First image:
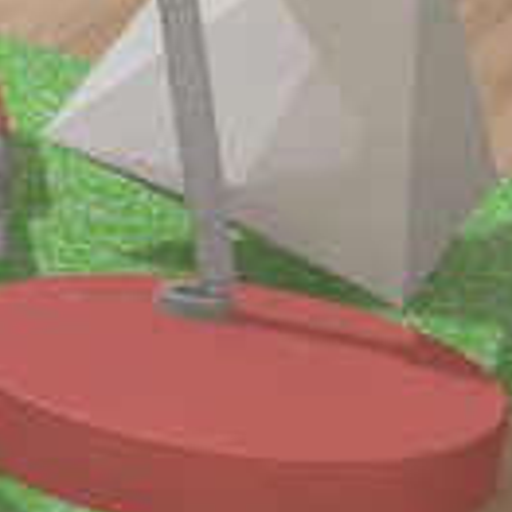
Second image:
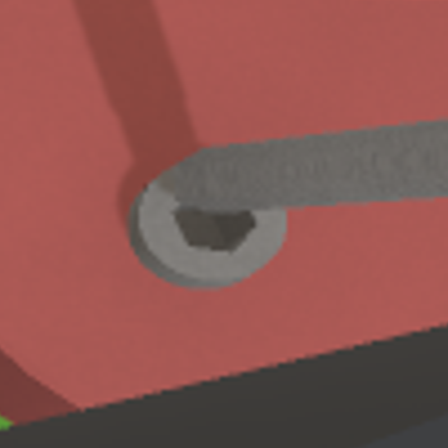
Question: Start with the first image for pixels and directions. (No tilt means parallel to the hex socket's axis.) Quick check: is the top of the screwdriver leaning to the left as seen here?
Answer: Yes.
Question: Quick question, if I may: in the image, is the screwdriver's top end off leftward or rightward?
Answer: It is off 16.1° leftward.
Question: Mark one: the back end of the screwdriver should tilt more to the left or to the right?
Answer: right
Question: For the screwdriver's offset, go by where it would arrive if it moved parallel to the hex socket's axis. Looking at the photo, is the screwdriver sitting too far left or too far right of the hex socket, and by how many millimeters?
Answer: Too far right, 3.4 mm
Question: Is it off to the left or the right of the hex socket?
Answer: right
